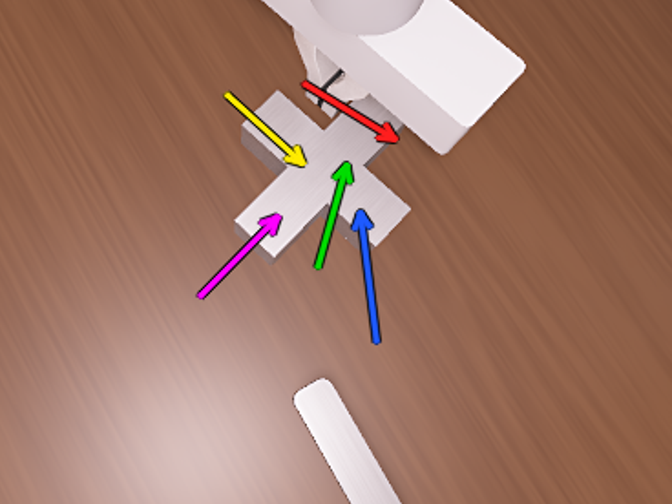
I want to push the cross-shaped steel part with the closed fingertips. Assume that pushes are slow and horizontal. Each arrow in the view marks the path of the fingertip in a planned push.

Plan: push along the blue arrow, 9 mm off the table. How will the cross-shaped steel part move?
It slides, and turns counterclockwise by about 25° (seen from above).

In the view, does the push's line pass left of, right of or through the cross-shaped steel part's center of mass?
Right of it

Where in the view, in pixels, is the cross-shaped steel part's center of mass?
[322, 174]

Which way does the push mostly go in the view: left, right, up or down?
up

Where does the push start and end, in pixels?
From [376, 341] to [360, 212]
